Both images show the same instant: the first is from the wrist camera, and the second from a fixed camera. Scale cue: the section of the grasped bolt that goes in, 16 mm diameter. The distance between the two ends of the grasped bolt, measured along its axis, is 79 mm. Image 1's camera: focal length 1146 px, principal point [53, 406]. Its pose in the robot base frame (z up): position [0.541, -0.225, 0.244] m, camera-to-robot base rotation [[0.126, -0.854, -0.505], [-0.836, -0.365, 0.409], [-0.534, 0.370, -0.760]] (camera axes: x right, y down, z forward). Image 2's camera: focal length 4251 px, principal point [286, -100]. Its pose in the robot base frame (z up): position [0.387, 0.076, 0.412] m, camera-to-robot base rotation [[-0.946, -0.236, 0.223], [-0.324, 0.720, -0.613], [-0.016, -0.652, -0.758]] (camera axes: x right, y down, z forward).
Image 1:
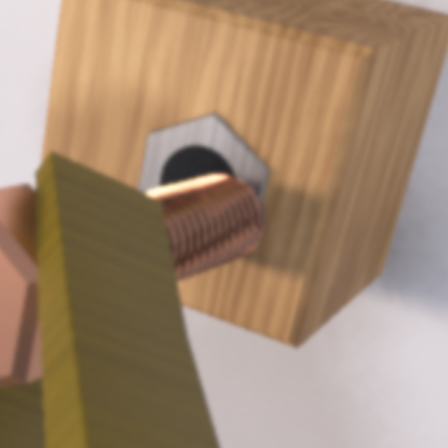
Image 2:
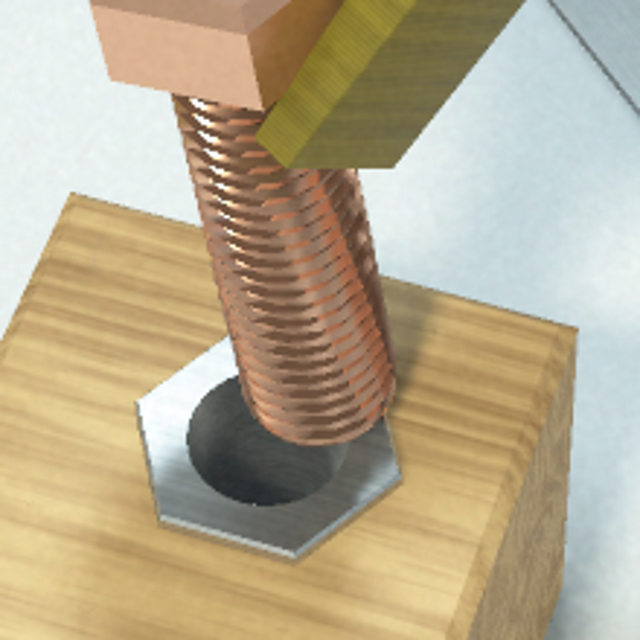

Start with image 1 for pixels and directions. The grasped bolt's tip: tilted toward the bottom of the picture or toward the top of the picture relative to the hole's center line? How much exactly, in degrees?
6° down
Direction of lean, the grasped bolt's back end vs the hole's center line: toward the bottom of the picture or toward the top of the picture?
up
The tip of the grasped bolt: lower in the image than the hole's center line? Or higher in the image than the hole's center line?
lower
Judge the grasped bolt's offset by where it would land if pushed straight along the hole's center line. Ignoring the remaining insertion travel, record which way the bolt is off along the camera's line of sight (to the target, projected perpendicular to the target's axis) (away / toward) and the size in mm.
Toward, 3 mm
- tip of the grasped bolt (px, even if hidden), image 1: [226, 218]
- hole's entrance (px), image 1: [198, 188]
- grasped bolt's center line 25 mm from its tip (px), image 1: [158, 238]
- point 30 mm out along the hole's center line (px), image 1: [118, 229]
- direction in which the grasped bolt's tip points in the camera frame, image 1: [0.57, -0.26, 0.78]
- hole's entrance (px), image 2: [267, 436]
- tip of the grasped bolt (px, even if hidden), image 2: [321, 383]
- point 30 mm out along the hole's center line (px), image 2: [261, 260]
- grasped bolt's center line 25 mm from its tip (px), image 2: [290, 244]
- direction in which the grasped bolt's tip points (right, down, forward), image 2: [0.13, 0.63, 0.77]
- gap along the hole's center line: 1 mm
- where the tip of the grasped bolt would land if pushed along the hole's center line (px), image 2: [321, 389]
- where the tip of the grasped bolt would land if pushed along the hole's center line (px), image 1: [229, 216]
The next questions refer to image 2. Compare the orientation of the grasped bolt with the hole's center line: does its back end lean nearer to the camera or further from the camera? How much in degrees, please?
2° nearer
